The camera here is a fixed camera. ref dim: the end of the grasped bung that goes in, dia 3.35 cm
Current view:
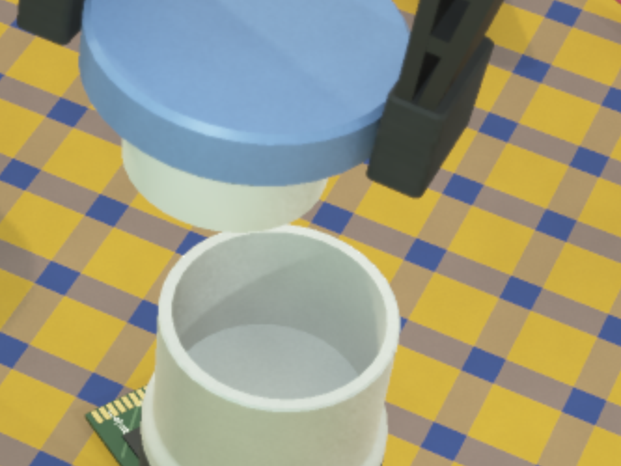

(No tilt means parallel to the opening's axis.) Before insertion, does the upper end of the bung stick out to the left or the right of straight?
right
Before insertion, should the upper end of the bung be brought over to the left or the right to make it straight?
left
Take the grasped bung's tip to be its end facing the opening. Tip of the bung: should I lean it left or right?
Right.
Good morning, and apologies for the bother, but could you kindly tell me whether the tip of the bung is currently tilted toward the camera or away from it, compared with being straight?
Toward
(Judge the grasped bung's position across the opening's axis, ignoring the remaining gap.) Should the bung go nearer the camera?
Yes
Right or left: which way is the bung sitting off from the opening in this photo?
left
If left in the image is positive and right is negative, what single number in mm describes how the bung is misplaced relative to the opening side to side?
+11.1 mm
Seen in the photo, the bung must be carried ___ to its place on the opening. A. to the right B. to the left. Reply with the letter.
A
